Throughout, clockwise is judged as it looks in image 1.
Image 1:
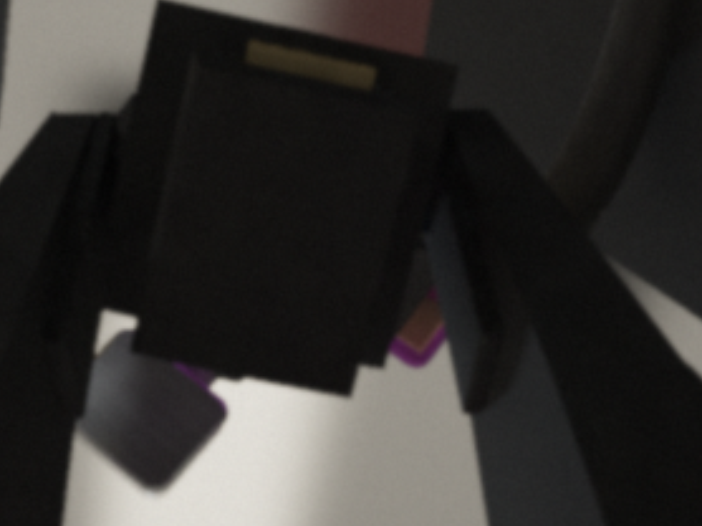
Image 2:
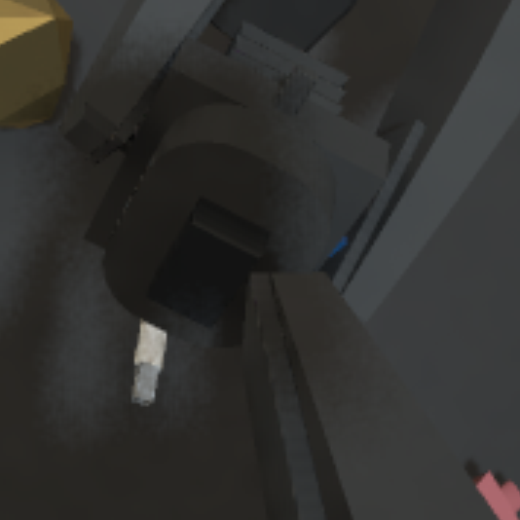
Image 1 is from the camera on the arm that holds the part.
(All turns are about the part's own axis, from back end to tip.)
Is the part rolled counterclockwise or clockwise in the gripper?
Clockwise

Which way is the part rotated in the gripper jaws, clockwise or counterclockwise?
Clockwise
